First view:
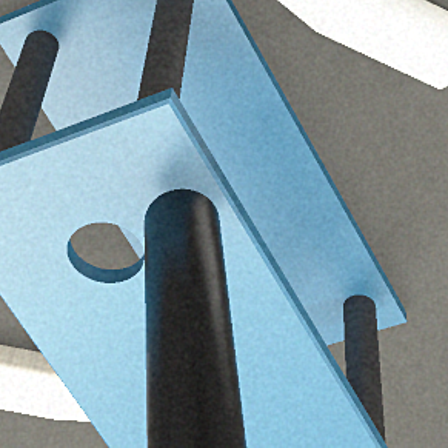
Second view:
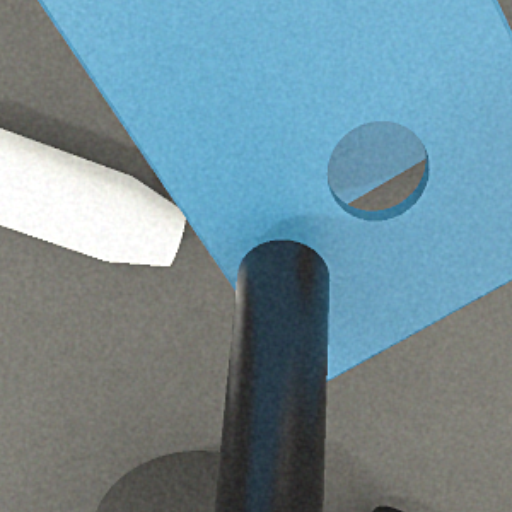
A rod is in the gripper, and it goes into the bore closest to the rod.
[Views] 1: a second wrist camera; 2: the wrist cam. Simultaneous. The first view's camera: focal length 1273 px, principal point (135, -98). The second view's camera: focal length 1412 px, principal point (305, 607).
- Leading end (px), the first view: (181, 222)
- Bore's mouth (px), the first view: (105, 253)
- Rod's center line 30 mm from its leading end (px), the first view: (193, 399)
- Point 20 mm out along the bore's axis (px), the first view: (79, 385)
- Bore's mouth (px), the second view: (378, 172)
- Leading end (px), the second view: (283, 278)
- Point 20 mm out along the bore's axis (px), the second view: (409, 270)
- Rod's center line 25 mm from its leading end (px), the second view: (271, 466)
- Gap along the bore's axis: 0.31 cm
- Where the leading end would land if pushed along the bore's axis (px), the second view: (281, 263)
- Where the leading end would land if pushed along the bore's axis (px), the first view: (184, 204)
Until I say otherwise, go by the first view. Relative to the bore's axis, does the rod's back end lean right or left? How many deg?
Right, 5.3°
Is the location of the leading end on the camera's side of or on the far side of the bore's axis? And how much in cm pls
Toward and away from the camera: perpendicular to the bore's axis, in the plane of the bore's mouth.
Camera's side, 0.93 cm
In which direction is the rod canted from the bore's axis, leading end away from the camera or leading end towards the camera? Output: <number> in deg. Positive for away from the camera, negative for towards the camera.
10.5
